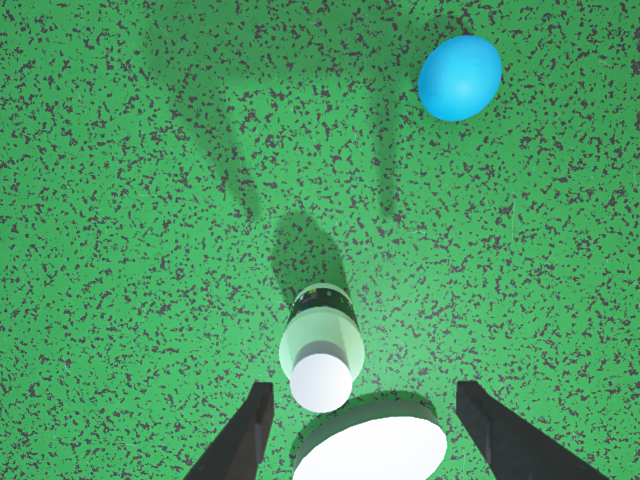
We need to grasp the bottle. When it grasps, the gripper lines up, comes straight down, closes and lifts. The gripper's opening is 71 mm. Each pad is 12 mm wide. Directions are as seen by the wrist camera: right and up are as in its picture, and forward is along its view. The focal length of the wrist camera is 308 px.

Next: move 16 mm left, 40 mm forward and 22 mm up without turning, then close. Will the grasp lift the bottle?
No

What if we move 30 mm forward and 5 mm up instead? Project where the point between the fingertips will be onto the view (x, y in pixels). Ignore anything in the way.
(355, 355)
